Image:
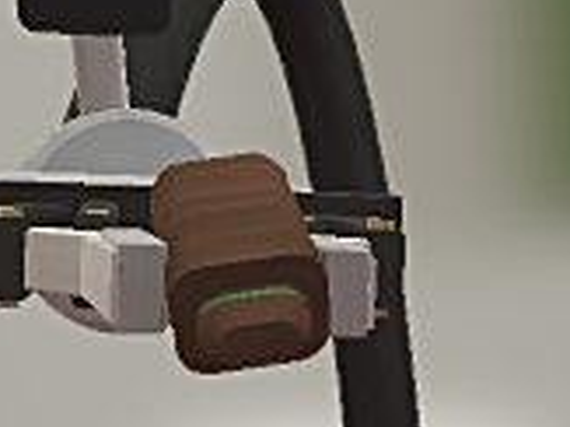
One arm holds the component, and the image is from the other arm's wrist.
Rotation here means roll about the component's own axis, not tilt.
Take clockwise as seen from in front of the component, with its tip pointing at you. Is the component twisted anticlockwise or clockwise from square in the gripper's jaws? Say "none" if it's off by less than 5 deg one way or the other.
anticlockwise
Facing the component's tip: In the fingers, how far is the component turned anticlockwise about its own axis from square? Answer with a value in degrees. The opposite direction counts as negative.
11
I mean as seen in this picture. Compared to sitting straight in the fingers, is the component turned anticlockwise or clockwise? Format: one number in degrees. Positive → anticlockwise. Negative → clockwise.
11
